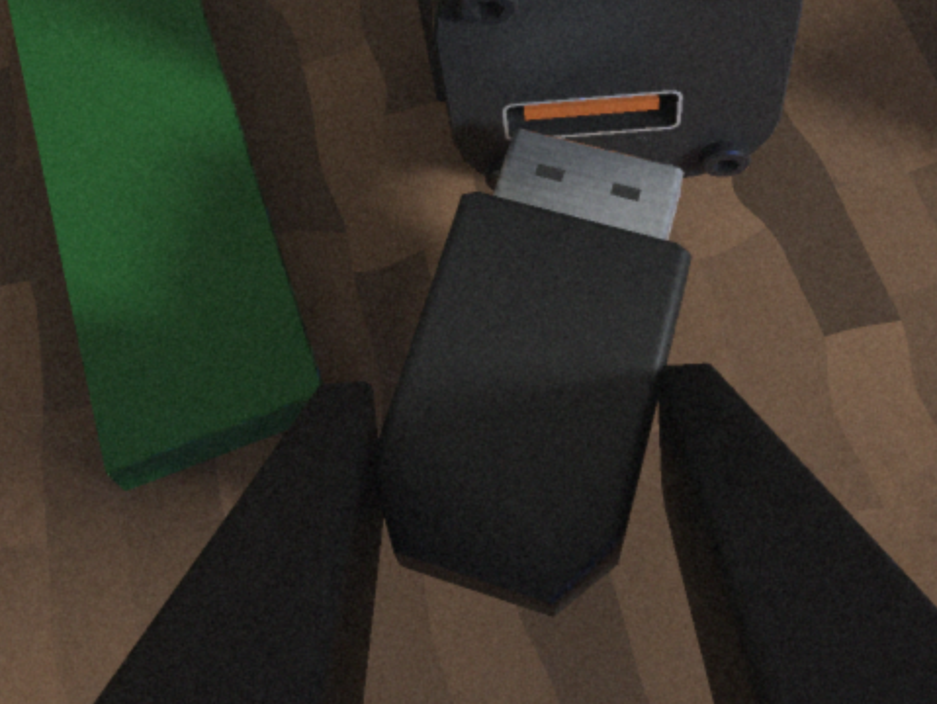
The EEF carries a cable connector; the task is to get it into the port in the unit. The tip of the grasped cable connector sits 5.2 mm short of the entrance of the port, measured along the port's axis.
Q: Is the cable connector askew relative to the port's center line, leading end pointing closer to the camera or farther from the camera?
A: Closer
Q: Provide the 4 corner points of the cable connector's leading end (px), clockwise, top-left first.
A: [514, 125], [684, 167], [680, 195], [516, 154]
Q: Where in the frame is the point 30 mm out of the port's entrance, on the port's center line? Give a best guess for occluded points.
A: [625, 403]
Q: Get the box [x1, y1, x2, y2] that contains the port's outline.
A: [505, 92, 678, 139]
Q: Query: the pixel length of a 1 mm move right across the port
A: 9.9
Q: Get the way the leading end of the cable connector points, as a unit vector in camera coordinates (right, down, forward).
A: [0.31, -0.82, 0.47]
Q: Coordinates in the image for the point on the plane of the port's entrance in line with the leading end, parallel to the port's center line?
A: [592, 116]
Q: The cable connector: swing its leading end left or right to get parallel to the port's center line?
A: Left
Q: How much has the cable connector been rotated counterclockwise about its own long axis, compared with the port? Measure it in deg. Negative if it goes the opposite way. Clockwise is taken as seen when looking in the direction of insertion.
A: -2
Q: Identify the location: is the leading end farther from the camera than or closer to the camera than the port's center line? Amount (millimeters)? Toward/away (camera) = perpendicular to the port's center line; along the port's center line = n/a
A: 0.0 mm
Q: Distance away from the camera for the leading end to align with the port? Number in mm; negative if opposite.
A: 0.0
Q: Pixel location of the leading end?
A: [597, 160]
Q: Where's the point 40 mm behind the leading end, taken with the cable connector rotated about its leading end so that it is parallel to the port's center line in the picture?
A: [645, 581]
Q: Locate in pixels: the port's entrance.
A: [592, 116]
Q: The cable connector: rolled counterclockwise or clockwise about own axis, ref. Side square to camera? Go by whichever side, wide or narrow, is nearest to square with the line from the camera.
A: Counterclockwise
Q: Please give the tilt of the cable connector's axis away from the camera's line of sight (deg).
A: 64 degrees
